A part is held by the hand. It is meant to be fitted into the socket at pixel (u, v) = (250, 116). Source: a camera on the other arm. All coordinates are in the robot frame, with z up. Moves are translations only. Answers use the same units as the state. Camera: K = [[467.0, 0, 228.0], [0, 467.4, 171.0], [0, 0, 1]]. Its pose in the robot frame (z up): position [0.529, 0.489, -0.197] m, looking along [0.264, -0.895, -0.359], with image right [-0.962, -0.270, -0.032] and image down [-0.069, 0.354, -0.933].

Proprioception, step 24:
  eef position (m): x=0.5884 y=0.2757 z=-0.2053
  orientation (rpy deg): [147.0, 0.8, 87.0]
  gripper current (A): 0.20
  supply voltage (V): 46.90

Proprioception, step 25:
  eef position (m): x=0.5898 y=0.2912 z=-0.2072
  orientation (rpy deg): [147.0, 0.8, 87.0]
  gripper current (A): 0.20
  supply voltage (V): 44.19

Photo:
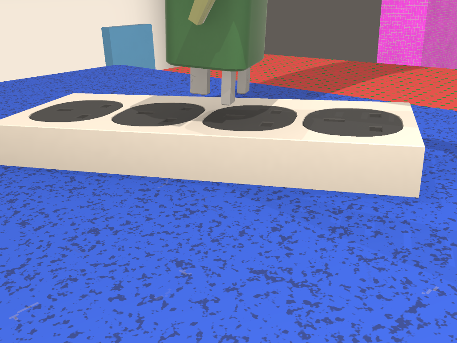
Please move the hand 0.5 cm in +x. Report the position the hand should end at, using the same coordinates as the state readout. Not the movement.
x=0.5948 y=0.2912 z=-0.2072
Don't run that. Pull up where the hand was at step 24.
x=0.5884 y=0.2757 z=-0.2053
